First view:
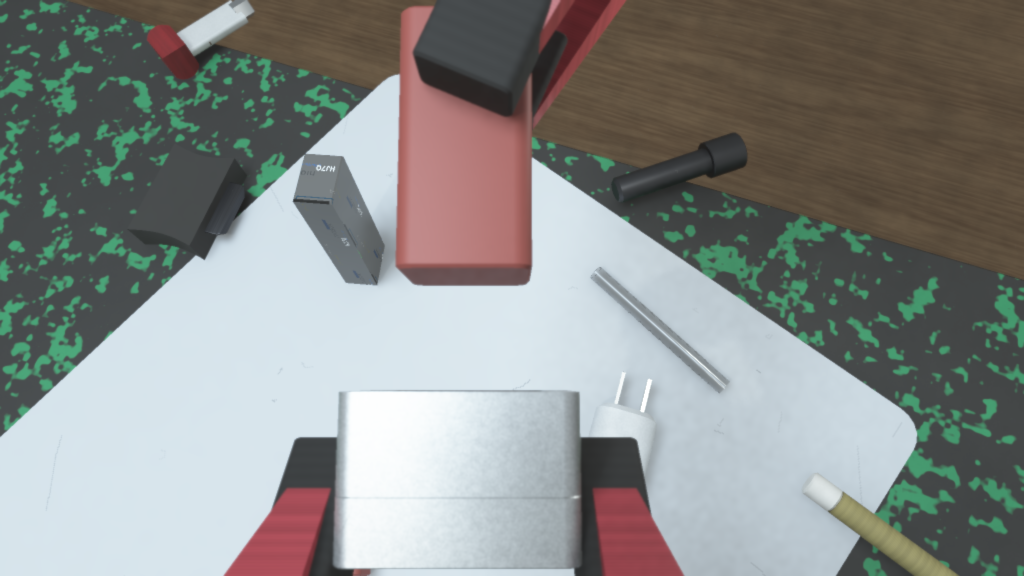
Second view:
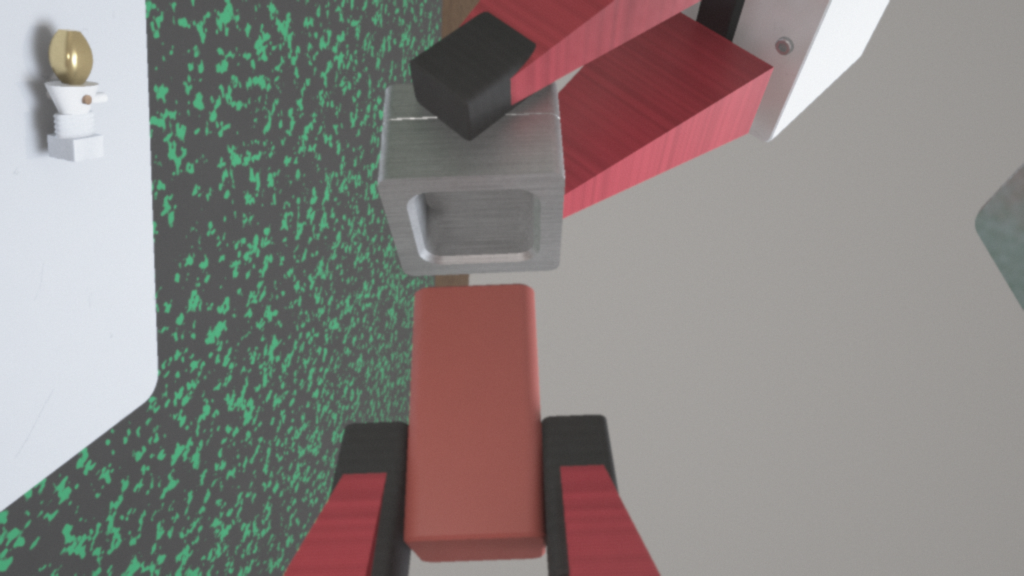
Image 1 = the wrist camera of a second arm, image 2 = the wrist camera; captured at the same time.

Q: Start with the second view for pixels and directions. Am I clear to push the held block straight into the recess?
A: Yes. It's lined up and straight, so guide it straight in.
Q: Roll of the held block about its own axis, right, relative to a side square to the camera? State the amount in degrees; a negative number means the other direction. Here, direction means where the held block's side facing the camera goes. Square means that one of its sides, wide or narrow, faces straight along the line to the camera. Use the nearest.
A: -4
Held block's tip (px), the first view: (467, 277)
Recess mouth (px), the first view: (466, 390)
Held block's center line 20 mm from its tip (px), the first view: (467, 163)
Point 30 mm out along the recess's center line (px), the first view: (467, 213)
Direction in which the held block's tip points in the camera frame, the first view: [0.00, 0.99, -0.13]
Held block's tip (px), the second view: (477, 311)
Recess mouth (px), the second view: (476, 229)
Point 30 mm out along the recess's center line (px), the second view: (477, 365)
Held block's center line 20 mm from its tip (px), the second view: (477, 412)
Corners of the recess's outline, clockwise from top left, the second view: (411, 197), (534, 192), (533, 257), (426, 261)
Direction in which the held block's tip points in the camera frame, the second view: [-0.03, -0.87, 0.49]
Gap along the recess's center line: 18.9 mm
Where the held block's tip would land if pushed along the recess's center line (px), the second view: (476, 229)
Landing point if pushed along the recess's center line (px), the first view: (466, 390)
